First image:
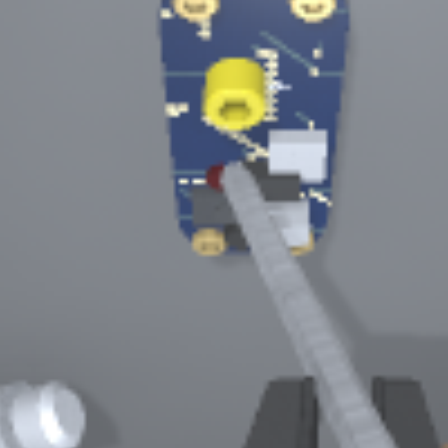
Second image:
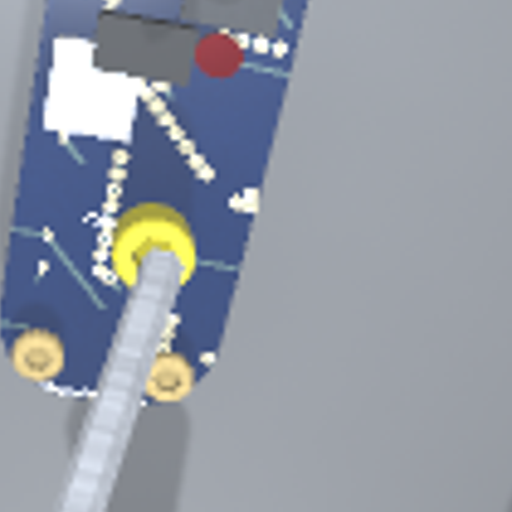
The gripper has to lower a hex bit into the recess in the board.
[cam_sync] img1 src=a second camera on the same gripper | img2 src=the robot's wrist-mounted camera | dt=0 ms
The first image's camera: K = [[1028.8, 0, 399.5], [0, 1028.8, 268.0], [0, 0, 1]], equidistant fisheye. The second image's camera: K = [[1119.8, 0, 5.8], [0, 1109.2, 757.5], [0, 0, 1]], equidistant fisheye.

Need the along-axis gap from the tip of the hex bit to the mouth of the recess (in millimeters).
9.3
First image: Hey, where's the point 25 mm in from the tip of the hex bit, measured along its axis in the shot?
x=270, y=248
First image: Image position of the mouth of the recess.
x=235, y=111
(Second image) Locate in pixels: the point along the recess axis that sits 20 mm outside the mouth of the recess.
x=163, y=328
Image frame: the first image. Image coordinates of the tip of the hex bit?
x=235, y=175
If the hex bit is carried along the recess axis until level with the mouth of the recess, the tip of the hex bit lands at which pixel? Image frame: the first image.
x=235, y=125
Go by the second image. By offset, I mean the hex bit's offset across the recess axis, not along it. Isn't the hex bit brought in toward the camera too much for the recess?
Yes
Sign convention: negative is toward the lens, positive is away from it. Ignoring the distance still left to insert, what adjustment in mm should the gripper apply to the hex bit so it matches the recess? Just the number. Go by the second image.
3.0
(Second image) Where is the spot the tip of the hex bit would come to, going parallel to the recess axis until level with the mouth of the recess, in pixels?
x=160, y=232
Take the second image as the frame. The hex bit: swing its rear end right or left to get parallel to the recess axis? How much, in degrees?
20° right
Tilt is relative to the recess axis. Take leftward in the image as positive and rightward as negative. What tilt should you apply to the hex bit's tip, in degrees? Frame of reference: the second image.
20°
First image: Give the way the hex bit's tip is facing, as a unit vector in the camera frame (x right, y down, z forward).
[-0.31, -0.44, 0.84]
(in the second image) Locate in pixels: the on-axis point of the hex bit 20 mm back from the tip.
x=112, y=414
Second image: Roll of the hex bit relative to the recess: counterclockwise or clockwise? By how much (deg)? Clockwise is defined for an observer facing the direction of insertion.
Unclear from this view: somewhere between 8° clockwise and 23° counterclockwise. A closer look or another angle would help.
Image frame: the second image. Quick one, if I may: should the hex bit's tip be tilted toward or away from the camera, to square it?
Away
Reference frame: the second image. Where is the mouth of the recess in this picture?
x=154, y=258
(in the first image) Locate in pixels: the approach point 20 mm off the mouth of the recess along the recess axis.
x=234, y=224
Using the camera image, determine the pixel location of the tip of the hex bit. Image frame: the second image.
x=164, y=261
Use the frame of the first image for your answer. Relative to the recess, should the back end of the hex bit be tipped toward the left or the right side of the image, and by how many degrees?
Toward the left side, 10 degrees
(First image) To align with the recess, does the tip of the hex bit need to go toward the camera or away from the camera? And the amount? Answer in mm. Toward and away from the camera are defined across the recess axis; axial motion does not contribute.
3.2 mm toward
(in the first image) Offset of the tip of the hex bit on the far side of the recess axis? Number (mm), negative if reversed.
3.2
